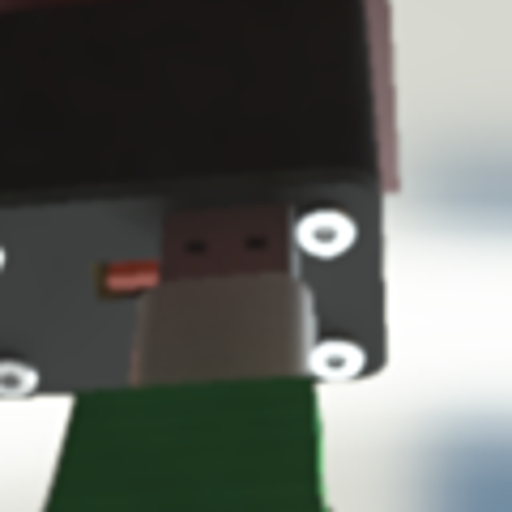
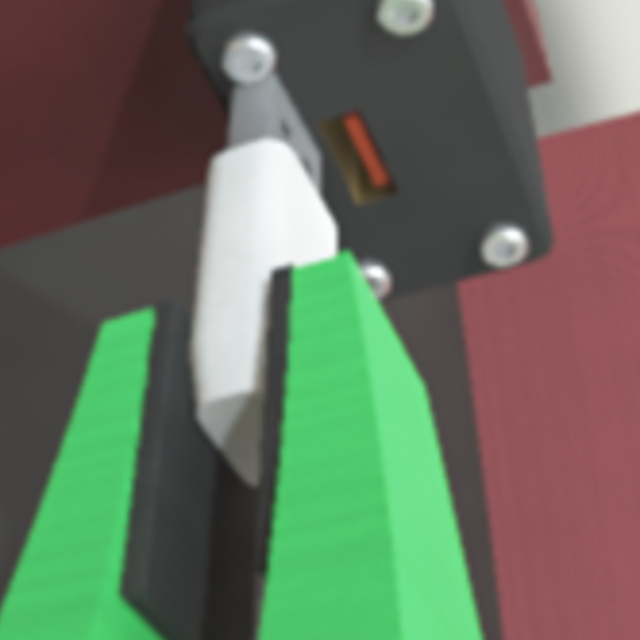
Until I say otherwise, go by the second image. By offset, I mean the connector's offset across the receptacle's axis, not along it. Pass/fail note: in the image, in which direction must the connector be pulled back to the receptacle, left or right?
Right

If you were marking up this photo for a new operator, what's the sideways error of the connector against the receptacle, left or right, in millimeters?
Left, 8.5 mm

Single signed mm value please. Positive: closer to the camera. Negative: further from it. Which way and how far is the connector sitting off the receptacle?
5.0
